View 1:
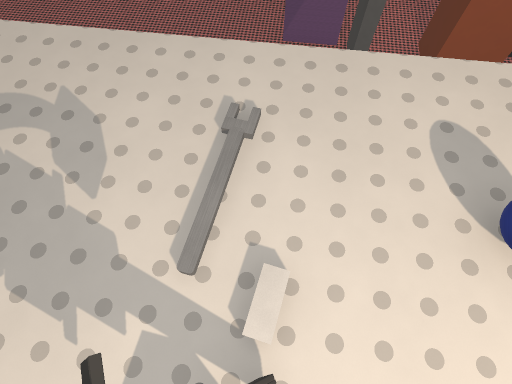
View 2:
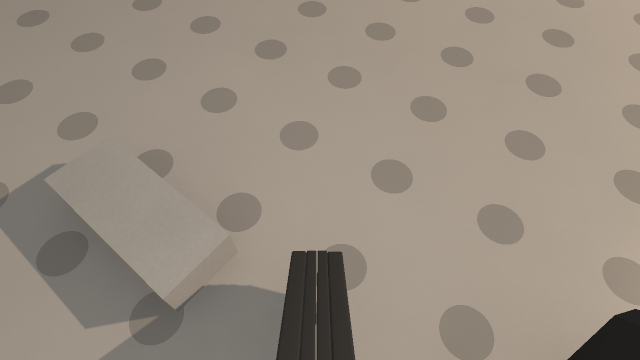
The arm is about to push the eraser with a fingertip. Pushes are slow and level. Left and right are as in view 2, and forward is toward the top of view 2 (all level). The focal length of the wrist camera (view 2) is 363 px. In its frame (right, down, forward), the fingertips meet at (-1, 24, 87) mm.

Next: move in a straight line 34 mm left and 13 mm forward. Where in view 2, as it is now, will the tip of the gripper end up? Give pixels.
(184, 230)

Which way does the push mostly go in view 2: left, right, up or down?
left

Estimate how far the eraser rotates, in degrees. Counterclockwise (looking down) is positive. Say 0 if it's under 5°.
0

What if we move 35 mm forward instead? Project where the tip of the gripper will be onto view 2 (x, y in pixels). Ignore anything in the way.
(317, 160)

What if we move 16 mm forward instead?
(317, 217)
